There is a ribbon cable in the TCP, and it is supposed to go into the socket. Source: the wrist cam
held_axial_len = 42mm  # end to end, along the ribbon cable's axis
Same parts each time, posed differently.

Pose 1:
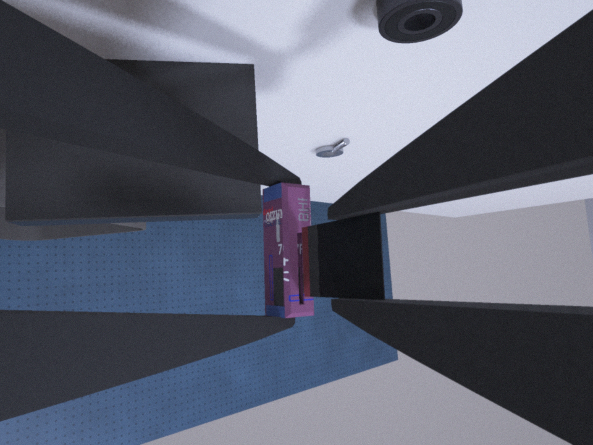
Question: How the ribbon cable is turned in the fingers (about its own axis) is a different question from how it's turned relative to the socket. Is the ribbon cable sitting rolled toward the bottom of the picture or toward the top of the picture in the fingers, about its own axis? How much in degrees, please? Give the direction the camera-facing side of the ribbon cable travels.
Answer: 0°
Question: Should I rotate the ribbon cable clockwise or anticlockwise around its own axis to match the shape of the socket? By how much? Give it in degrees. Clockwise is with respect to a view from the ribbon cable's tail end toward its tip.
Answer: 0°
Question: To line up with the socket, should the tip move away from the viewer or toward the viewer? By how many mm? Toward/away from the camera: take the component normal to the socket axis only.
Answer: Toward, 0.1 mm
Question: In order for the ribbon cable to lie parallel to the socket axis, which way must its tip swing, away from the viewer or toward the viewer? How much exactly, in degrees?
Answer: Toward, 3°

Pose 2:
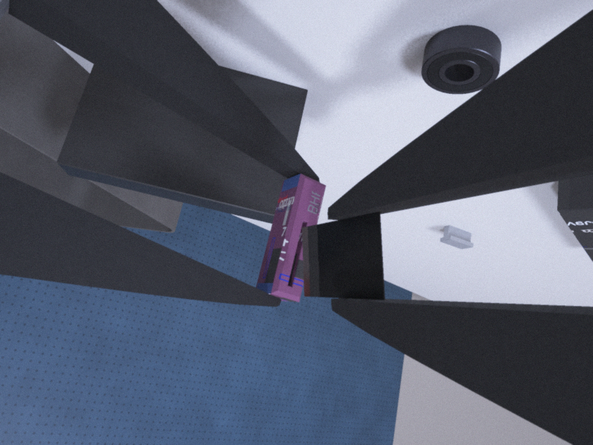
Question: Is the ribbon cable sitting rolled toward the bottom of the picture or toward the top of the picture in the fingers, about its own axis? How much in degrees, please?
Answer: 0°
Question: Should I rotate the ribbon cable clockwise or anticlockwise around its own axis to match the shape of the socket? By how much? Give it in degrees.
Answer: Clockwise, 18°
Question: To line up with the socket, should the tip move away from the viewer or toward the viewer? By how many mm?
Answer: Away, 3.7 mm
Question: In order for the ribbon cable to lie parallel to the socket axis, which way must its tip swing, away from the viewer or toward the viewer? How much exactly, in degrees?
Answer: 0°

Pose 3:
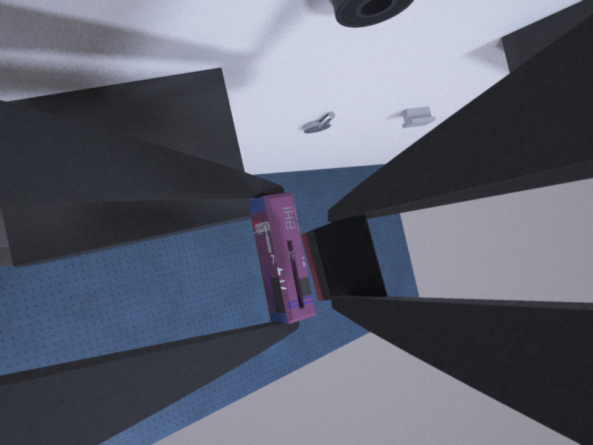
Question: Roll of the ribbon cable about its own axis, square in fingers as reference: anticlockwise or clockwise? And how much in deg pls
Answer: Anticlockwise, 12°
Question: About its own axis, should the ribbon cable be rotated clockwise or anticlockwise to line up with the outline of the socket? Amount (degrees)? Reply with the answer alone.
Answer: Clockwise, 1°
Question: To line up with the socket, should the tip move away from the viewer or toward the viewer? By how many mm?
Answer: Toward, 0.9 mm
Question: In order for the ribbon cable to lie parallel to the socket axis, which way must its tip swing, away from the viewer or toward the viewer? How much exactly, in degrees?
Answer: Toward, 7°

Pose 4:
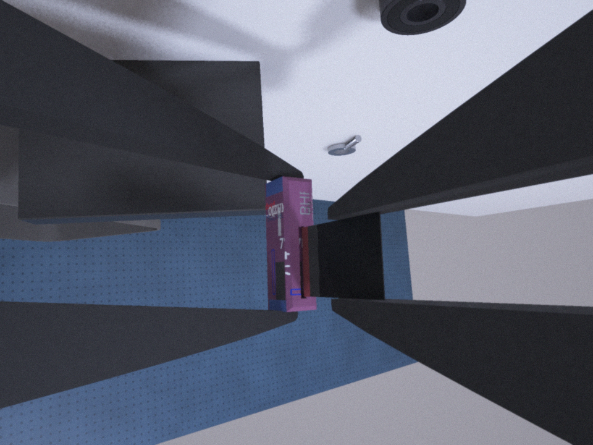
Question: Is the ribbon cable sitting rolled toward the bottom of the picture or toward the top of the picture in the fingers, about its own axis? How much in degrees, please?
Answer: 0°
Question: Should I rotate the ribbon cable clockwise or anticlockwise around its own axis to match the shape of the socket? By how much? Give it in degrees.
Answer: 0°
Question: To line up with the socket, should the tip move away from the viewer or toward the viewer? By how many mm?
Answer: 0.0 mm
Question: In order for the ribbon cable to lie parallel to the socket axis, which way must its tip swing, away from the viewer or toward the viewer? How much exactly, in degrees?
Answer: 0°
